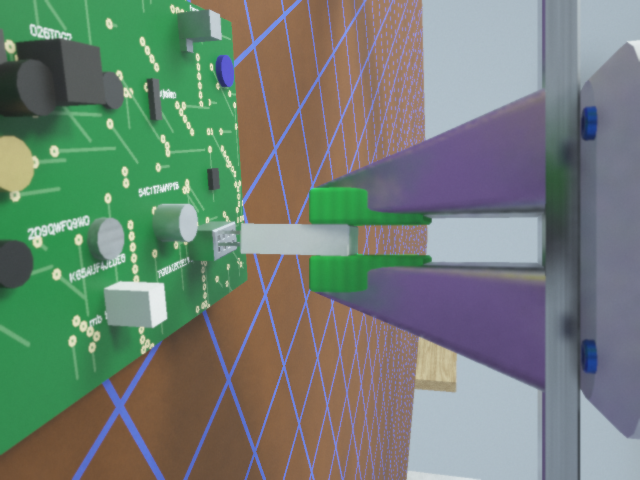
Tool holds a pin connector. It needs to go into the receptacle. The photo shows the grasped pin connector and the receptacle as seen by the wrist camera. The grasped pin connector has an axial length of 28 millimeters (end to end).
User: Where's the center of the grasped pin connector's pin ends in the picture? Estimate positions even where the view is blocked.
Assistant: [226, 238]

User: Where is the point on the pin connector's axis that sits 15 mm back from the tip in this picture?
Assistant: [292, 239]

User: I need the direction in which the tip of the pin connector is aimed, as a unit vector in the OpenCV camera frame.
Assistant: [-0.97, -0.02, 0.24]

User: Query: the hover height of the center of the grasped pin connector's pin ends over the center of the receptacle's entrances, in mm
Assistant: 2.3 mm

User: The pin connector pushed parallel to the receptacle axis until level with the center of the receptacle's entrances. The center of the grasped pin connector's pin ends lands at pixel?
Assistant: [216, 237]

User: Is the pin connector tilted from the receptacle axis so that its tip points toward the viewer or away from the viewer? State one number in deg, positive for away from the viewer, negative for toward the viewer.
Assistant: -0.7

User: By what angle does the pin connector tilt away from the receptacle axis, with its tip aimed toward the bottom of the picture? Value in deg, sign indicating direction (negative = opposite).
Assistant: -0.1

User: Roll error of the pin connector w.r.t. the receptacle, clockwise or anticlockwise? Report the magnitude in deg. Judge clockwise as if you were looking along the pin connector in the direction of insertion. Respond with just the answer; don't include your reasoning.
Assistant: Clockwise, 11.4 deg

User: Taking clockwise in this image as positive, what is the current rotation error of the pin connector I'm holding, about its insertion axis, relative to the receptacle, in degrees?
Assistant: +11.4°

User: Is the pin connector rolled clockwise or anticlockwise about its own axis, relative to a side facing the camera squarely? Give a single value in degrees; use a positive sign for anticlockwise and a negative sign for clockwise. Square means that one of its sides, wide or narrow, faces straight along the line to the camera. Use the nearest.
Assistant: 0.1

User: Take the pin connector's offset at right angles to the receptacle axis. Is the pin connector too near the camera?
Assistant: Yes

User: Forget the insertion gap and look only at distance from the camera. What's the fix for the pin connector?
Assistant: Move it away from the camera.
